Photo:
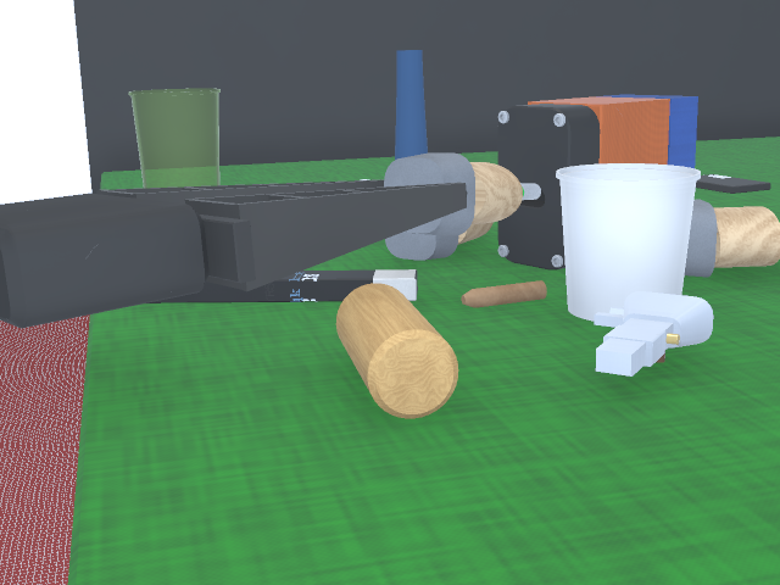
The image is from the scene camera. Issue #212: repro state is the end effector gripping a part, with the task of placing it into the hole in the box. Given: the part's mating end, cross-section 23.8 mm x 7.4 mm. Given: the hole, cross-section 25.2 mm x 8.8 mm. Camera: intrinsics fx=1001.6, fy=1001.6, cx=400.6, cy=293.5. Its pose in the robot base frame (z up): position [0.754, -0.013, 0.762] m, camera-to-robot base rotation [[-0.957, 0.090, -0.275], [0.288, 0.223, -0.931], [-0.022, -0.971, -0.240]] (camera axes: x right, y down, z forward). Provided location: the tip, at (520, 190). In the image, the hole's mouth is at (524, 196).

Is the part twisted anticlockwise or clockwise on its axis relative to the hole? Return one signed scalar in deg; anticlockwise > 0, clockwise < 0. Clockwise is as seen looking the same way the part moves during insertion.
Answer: +3
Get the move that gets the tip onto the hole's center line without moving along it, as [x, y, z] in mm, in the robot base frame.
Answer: [4.2, -9.7, -5.4]
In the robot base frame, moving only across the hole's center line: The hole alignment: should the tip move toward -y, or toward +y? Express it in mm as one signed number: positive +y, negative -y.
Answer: -9.7
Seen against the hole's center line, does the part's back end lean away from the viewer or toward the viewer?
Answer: toward
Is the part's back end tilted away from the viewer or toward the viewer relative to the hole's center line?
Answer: toward
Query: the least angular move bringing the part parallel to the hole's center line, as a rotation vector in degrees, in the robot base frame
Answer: [-2, 5, -11]
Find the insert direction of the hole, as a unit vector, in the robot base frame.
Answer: [-0.92, -0.40, 0.00]
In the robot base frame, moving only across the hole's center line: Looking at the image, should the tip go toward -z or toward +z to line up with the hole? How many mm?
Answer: -z, 5.4 mm
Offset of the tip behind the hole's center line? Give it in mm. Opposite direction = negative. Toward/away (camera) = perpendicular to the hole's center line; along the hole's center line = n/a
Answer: -11.4
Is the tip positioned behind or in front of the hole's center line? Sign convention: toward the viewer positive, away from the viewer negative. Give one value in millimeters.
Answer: +11.4
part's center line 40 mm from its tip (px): (471, 193)
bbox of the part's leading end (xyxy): [500, 182, 540, 199]
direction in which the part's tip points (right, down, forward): [0.62, -0.10, 0.78]
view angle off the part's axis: 32°
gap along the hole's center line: 14.3 mm
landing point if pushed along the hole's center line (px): (540, 187)
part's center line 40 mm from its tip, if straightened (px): (457, 200)
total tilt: 13°
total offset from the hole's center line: 11.9 mm
